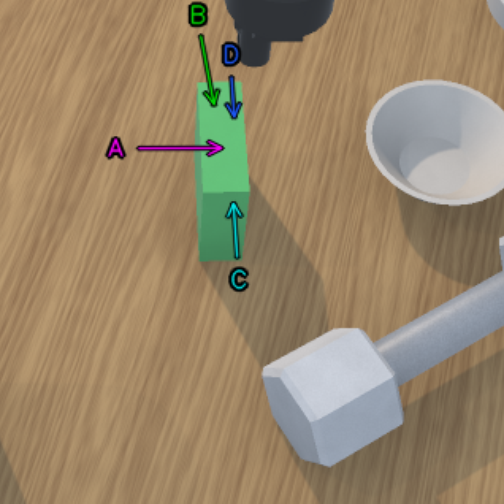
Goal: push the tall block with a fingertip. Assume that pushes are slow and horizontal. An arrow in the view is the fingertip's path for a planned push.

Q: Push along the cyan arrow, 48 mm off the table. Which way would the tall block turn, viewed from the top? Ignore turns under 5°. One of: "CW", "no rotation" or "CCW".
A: no rotation
